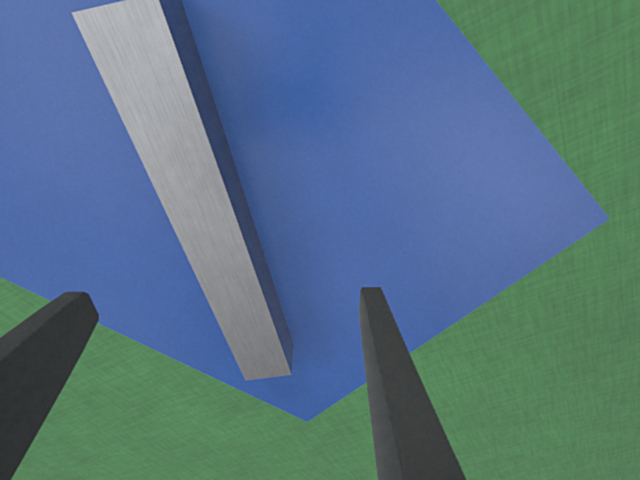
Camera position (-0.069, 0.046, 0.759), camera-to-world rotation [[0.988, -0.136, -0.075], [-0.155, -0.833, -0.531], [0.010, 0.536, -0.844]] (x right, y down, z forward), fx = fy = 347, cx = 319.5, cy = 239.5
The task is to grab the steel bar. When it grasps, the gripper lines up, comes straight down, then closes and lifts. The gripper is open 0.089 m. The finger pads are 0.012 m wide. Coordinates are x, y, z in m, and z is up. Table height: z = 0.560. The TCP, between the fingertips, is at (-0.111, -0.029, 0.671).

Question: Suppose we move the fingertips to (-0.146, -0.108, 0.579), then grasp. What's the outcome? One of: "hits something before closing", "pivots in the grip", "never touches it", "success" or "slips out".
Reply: pivots in the grip
